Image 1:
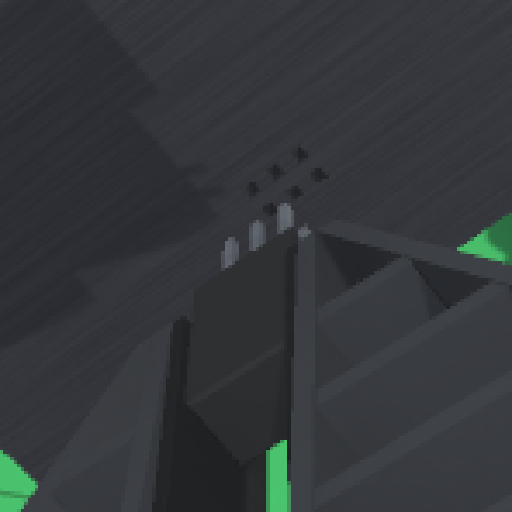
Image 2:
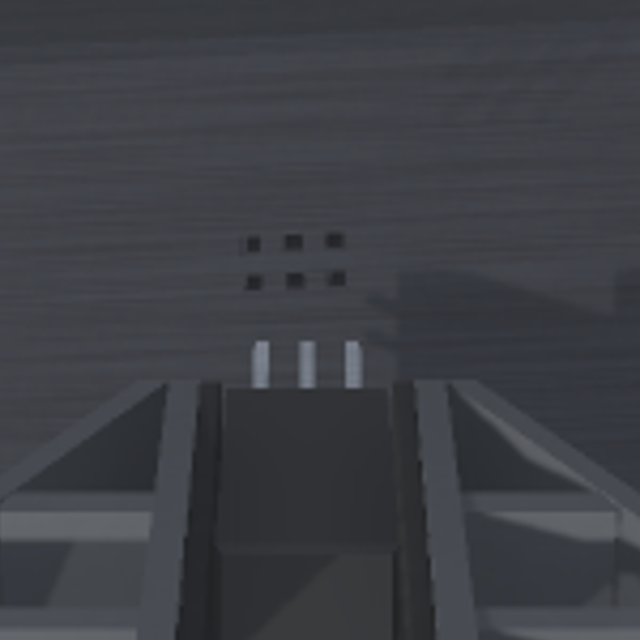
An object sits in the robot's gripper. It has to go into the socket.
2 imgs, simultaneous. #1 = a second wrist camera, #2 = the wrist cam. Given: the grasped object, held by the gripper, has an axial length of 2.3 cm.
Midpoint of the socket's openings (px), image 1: x=284, y=182
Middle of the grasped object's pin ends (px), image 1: x=267, y=237
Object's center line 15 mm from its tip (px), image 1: x=266, y=342
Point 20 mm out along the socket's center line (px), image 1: x=285, y=307
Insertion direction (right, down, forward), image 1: [0.00, -0.34, 0.94]
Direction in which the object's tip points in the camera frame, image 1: [0.00, -0.34, 0.94]
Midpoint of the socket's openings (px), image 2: x=295, y=262
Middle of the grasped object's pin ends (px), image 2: x=307, y=367
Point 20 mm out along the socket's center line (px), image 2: x=293, y=435
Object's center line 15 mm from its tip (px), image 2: x=307, y=514
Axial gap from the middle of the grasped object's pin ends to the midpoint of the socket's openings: 10.6 mm
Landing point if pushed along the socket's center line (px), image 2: x=307, y=281
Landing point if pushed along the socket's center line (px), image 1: x=268, y=176

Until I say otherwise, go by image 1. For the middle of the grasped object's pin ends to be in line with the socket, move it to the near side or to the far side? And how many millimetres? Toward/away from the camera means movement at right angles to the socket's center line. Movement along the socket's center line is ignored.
Far side, 0.6 mm

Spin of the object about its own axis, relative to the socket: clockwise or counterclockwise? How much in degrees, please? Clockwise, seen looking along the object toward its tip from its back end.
Clockwise, 3°

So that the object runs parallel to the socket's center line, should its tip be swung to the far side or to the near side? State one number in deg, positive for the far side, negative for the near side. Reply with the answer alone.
0

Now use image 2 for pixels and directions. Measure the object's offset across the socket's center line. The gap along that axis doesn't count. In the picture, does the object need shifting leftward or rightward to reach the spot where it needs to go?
It needs shifting leftward.
